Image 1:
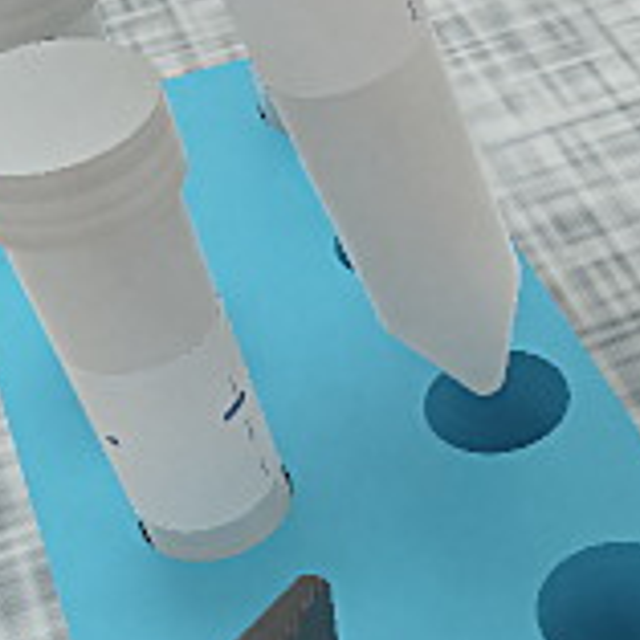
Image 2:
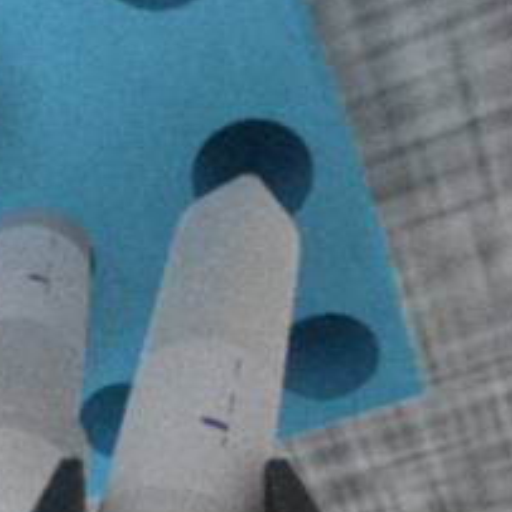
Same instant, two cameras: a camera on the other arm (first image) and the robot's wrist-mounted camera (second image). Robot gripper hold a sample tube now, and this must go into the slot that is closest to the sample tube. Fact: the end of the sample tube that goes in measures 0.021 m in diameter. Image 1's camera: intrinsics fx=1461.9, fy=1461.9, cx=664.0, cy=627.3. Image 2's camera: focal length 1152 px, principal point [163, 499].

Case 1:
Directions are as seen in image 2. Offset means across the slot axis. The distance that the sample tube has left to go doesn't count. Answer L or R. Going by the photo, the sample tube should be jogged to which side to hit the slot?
R
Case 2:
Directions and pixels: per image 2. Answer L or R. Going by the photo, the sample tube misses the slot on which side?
L
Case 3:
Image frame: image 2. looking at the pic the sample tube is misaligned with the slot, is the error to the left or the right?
to the left
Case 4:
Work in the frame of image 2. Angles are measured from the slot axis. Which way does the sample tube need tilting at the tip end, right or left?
Left
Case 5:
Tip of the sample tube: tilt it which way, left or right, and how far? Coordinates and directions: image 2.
9° to the left
